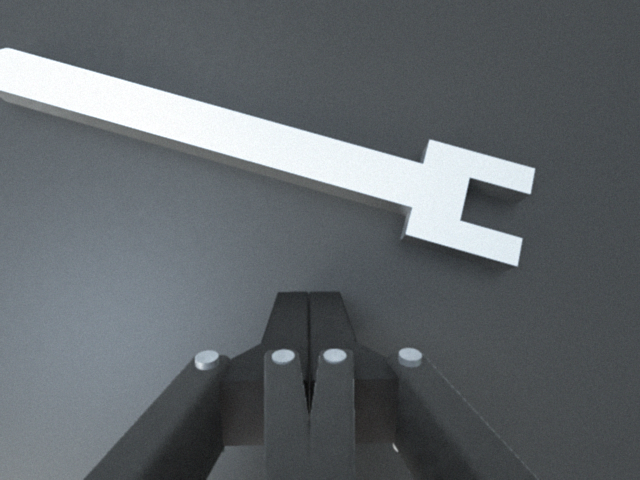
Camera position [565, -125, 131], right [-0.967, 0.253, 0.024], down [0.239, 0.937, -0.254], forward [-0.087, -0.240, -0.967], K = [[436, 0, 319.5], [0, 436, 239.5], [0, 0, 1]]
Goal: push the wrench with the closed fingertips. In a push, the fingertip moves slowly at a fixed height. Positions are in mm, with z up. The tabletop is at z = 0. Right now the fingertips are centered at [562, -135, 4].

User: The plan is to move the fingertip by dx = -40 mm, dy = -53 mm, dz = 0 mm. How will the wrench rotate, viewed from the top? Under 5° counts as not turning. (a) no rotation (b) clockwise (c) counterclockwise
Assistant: c

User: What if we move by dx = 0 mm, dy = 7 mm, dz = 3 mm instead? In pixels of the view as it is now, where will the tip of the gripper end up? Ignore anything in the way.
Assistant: [314, 339]

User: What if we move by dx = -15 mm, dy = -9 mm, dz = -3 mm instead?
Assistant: [349, 275]

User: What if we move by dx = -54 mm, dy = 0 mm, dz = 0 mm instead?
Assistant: [483, 270]
